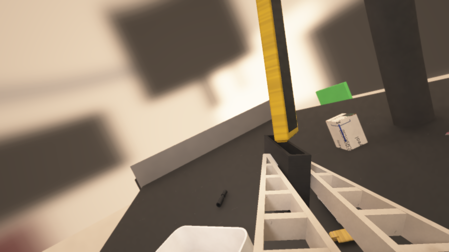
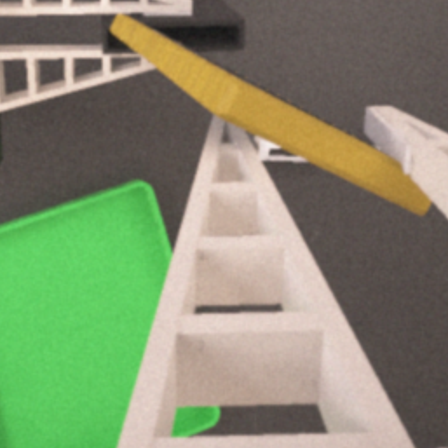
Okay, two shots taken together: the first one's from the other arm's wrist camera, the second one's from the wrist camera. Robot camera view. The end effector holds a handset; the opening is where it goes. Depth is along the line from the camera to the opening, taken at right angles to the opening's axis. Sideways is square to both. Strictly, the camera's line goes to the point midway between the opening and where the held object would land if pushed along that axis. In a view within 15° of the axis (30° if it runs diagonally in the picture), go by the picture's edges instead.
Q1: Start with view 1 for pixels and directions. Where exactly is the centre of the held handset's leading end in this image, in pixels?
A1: (288, 136)
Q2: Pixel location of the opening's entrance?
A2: (282, 142)
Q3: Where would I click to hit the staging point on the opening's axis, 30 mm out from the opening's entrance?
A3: (282, 100)
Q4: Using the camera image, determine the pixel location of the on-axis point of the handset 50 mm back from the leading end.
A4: (279, 67)
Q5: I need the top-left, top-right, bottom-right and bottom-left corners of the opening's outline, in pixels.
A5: (267, 135), (276, 135), (305, 153), (290, 154)
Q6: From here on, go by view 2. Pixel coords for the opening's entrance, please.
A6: (173, 37)
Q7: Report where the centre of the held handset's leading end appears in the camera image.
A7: (171, 50)
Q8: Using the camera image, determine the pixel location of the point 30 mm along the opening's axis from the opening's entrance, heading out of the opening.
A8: (185, 58)
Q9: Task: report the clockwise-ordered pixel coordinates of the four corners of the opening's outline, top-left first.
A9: (106, 28), (239, 24), (239, 45), (107, 49)
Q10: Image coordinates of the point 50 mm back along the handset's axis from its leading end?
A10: (216, 78)
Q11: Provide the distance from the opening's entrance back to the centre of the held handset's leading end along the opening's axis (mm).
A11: 4.4 mm
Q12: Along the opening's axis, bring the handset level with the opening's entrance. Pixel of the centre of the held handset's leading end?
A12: (170, 47)
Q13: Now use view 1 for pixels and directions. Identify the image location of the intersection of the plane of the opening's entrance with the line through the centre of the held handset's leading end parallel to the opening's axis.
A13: (288, 143)
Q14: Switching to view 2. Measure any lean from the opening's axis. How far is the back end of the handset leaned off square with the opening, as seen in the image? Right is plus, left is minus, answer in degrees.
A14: 10°
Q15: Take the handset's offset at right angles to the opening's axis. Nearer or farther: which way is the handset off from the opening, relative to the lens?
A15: Farther
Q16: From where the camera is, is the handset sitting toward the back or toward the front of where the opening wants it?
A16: back
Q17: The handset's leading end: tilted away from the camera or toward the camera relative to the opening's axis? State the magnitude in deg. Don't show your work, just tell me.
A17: Away, 1 degree
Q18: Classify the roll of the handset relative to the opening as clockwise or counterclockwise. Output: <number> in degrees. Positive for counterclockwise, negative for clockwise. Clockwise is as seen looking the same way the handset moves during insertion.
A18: -29
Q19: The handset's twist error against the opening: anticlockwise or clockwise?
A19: The twist error is clockwise.
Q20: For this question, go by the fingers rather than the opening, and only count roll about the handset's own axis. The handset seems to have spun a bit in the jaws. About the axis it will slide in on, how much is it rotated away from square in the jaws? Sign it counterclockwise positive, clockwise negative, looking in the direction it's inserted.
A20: -29°
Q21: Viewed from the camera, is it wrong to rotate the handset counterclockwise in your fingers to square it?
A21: No
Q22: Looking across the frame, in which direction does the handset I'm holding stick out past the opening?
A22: To the left.
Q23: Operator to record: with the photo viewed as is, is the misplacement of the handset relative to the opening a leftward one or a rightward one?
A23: Leftward
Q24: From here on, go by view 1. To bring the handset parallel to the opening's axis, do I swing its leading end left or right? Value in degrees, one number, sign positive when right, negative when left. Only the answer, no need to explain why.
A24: -8
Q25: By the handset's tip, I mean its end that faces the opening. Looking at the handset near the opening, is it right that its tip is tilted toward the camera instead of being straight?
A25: Yes
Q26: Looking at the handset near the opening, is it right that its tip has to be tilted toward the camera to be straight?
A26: No
